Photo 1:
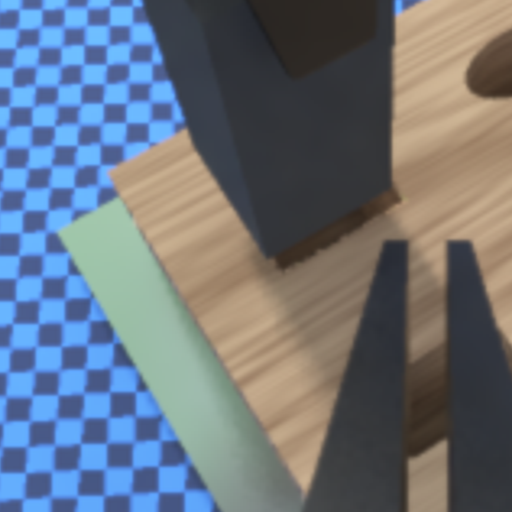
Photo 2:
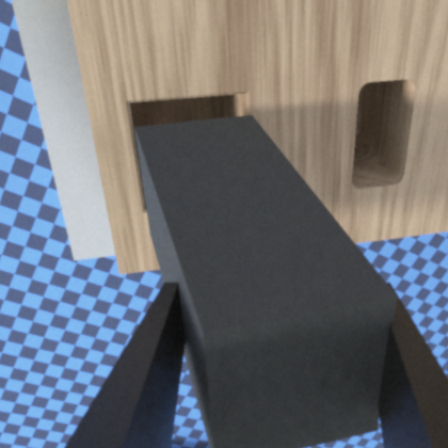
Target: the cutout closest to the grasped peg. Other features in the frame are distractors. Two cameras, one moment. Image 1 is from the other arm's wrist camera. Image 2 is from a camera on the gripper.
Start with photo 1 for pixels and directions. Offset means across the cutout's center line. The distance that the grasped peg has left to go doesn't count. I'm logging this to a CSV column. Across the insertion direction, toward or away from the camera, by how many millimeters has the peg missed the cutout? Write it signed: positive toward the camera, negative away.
1.3

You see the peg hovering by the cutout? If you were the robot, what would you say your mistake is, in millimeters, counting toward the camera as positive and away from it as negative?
+1.3 mm

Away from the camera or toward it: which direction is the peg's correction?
Away from the camera.

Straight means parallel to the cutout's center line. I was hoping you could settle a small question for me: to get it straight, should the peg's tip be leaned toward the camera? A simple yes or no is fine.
Yes

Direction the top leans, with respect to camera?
Toward the camera.

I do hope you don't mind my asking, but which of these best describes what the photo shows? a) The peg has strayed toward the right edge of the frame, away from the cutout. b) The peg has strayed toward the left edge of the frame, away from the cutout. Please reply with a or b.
b

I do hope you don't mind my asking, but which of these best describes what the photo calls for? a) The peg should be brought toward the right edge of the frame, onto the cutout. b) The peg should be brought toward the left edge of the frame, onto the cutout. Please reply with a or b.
a

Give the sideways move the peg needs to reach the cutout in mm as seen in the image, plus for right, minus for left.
+3.1 mm
